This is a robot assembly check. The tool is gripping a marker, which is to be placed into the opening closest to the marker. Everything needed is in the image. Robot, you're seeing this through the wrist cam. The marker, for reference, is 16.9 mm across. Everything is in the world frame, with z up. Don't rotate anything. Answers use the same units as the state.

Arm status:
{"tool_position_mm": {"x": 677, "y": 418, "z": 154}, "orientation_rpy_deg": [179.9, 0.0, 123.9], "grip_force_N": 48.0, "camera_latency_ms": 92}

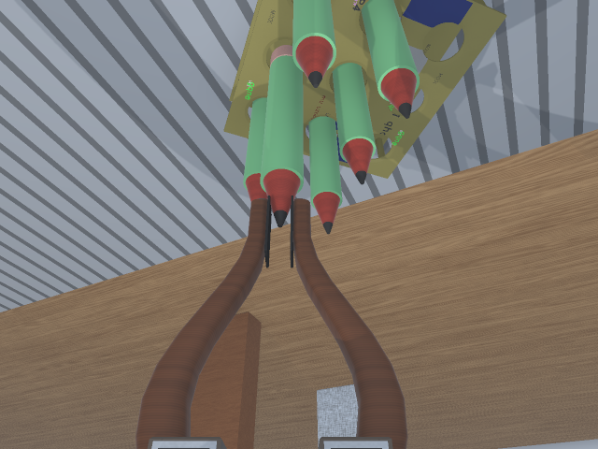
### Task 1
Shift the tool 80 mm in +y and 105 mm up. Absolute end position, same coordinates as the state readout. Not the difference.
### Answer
{"x": 677, "y": 498, "z": 259}

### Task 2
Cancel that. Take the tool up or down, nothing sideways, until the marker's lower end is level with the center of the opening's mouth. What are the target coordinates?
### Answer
{"x": 677, "y": 418, "z": 150}

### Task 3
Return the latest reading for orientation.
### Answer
[179.9, 0.0, 123.9]
